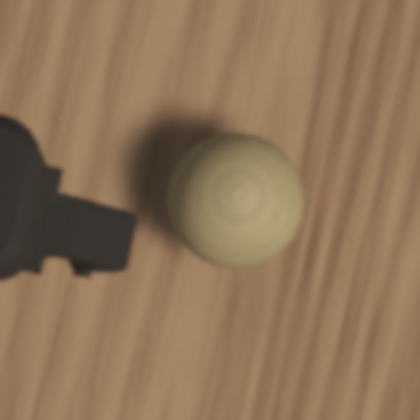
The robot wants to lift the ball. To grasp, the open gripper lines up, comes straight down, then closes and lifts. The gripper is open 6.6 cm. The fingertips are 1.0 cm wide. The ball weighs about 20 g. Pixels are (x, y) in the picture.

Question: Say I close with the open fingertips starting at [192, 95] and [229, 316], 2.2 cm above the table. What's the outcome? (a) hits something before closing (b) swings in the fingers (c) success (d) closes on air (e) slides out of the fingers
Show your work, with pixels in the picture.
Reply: Way in: clear.
The fingers overlap it by 1.7 cm from their tips.
Width at the pads: 3.8 cm
Once gripped, the pads press on it about 15° from head-on.
Weight: about 20 g
Center of mass: [235, 200], 0.8 cm horizontally from the middle of where it's gripped
The pads can hold that.
Answer: c
